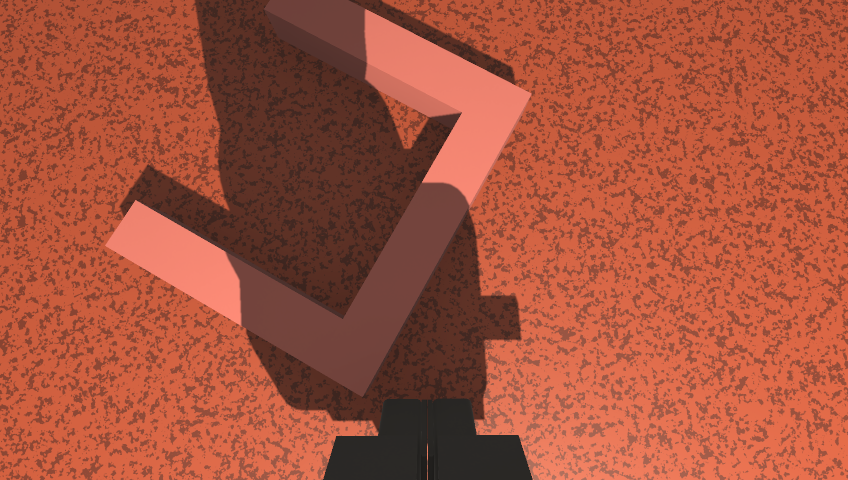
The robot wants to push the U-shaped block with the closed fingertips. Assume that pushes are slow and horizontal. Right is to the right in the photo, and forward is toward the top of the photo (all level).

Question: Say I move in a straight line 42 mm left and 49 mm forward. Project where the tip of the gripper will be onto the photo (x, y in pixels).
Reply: (308, 285)

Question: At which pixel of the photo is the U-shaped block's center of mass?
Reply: (357, 191)

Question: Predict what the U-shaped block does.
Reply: It slides, and turns clockwise by about 30° (seen from above).
